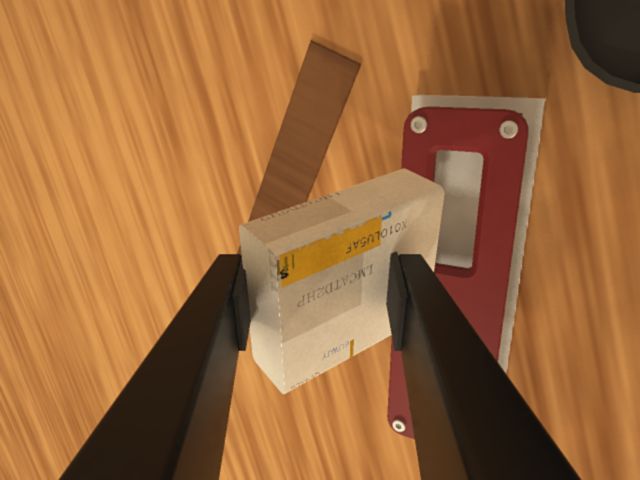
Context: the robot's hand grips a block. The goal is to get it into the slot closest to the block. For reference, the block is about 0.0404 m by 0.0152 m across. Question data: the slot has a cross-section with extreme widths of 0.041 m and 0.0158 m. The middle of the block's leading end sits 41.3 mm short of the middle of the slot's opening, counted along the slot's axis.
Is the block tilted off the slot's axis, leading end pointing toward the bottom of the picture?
no
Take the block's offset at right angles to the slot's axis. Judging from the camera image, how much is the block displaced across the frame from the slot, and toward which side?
2 mm toward the left
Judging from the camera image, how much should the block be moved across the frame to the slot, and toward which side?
2 mm toward the right
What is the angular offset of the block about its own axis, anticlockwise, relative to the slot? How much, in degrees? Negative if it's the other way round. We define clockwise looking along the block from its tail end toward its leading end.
-8
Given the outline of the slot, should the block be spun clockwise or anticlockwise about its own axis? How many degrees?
8 degrees anticlockwise
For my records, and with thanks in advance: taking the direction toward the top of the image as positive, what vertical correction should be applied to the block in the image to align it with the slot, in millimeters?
-1 mm
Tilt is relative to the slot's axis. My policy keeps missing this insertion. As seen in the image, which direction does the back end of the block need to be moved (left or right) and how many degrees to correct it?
Right, 29 degrees
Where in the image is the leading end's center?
(414, 245)
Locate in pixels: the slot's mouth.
(452, 213)
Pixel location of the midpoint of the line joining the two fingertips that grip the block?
(319, 277)
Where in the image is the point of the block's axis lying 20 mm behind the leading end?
(357, 271)
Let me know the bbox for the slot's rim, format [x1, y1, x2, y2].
[424, 150, 483, 273]
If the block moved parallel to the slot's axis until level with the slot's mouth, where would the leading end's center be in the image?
(447, 208)
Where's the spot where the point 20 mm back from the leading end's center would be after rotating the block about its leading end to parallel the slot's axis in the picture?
(391, 270)
